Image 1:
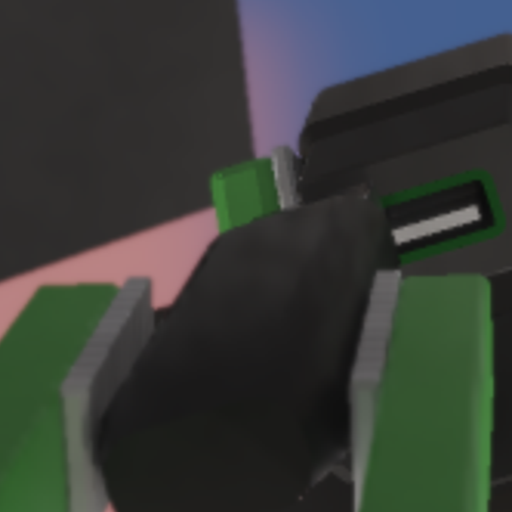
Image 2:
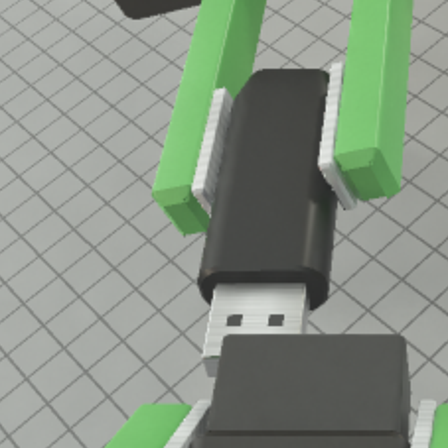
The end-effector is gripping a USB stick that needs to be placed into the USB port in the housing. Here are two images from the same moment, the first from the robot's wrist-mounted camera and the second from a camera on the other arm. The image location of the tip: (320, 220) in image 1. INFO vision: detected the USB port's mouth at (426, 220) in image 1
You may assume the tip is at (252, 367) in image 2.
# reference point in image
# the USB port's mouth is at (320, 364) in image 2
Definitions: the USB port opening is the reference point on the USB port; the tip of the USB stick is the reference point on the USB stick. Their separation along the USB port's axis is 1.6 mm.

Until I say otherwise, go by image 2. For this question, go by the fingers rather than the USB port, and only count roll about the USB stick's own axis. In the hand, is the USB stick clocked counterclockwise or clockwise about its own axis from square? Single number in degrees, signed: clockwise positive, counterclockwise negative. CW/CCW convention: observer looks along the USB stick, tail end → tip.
-17

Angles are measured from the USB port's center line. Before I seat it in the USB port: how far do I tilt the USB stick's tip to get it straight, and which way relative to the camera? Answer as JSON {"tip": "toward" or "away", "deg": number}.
{"tip": "away", "deg": 3}

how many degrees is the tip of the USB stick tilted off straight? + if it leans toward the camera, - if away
+3°

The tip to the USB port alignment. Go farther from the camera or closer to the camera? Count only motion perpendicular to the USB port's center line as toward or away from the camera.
Closer

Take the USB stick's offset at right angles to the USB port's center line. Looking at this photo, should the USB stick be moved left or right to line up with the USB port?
It should be moved right.

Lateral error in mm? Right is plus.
-8 mm

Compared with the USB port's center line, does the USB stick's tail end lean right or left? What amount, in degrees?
Left, 1 degree

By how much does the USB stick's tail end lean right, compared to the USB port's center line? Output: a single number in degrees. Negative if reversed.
-1
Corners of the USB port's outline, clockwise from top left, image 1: (355, 215), (481, 177), (496, 225), (371, 263)
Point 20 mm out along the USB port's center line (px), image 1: (414, 302)
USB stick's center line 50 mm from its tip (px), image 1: (215, 453)
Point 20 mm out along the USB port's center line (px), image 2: (335, 236)
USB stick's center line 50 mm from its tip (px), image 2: (291, 98)
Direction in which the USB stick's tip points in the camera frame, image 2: [0.02, 0.72, -0.69]
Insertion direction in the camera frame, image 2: [0.00, 0.75, -0.66]
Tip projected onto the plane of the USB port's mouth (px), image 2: (250, 378)
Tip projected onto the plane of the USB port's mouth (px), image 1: (322, 215)
